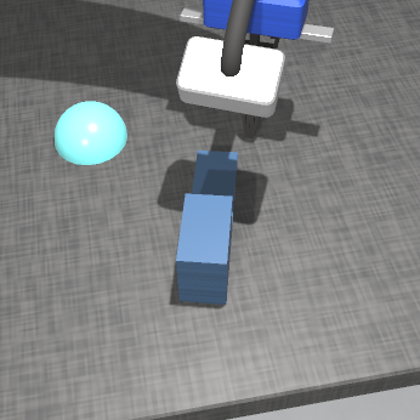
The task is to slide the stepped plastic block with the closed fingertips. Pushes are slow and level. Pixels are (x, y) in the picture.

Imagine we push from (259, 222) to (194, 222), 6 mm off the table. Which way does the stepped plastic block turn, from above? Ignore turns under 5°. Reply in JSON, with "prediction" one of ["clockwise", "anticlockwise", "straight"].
{"prediction": "anticlockwise"}
